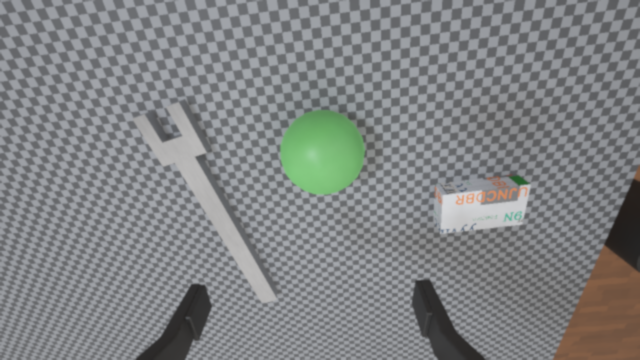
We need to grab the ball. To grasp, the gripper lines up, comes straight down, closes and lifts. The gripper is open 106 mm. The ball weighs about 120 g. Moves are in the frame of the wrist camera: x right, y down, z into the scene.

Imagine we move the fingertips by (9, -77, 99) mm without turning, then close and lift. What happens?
It's held firmly, and lifts cleanly.

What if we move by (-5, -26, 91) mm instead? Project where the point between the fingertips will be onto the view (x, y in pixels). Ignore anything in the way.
(307, 219)

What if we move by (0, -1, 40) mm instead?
(312, 268)

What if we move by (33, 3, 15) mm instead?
(369, 288)

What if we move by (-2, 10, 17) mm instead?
(308, 299)
